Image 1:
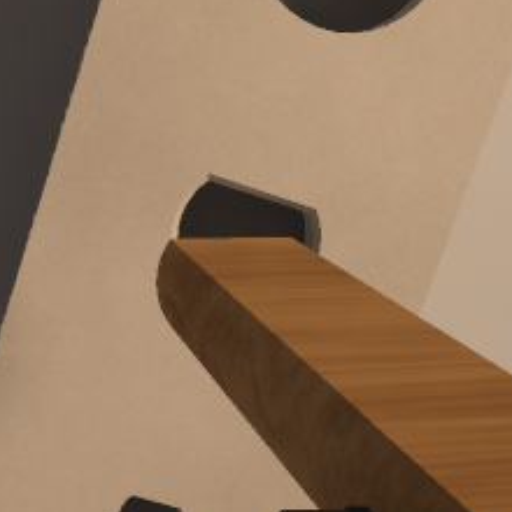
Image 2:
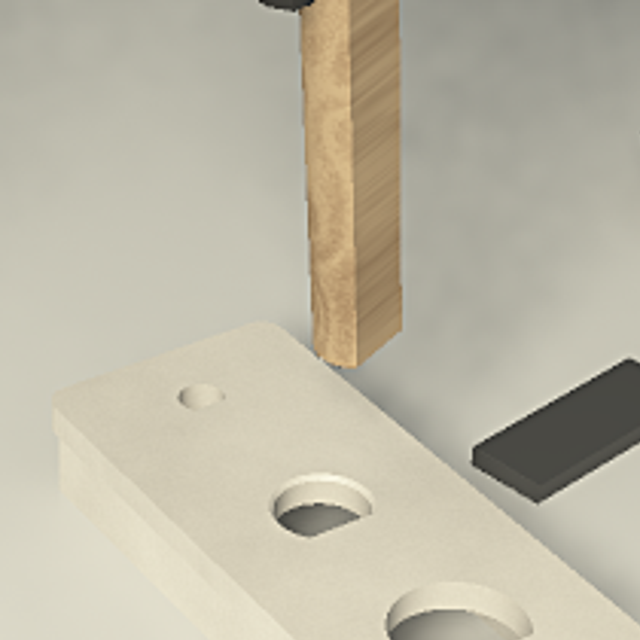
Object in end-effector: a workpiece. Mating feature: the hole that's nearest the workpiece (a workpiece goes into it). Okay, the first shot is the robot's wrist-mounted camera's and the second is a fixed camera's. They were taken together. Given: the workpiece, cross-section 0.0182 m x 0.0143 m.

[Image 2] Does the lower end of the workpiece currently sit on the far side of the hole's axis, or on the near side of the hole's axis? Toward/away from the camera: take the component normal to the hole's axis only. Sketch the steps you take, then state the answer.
Image 2: leading end at (358,343), hole at (323,506)
Image 1: leading end at (228,278), hole at (246,239)
Let g be the gap along the axis, d the offset away from image 2's camera, and s the offset to the right in image 2
s ≈ 4.4 mm
In image 2 it looks 32.4 mm out along the axis: 0.81 g + 0.59 d = 32.4
In image 1 it looks 5.1 mm across the axis (down is positive): 0.96 d - 0.27 s = 5.1
Solving: g = 35.2 mm, d = 6.6 mm
=> Far side
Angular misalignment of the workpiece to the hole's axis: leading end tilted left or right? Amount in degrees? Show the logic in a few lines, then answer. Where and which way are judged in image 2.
Leading end at (358,343)
50 mm back along its center line: (353,115)
If it were straight, that would be at (379,107)
The difference has a component of 25.0 px left
At about 5.46 px/mm, that's 25.0 / 5.46 = 4.6 mm
Its back end leans asin(4.6 / 50) = 5° that way, so its leading end points right
=> 5 deg right
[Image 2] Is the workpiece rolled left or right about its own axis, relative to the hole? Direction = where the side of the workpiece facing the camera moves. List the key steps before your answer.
Across its leading end, its midline runs from (333,333) to (384,353)
Matched to the hole, that would run from (340,328) to (377,358)
So it's rolled about 18° right
=> Right
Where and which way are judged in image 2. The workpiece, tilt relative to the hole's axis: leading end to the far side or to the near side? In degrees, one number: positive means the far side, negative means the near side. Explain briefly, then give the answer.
Leading end at (358,343)
50 mm back along its center line: (353,115)
If it were straight, that would be at (379,107)
The difference has a component of 7.4 px to the near side
At about 2.64 px/mm, that's 7.4 / 2.64 = 2.8 mm
Its back end leans asin(2.8 / 50) = 3° that way, so its leading end points to the far side
=> 3
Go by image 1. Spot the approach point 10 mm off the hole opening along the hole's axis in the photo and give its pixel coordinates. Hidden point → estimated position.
(257,248)
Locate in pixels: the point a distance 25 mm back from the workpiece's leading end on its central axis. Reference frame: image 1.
(285,329)
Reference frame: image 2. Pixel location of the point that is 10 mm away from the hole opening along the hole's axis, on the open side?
(326,466)
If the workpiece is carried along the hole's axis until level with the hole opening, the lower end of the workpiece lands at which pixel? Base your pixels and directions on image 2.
(346,489)
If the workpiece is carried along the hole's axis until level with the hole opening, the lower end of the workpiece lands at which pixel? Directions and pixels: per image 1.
(194,239)
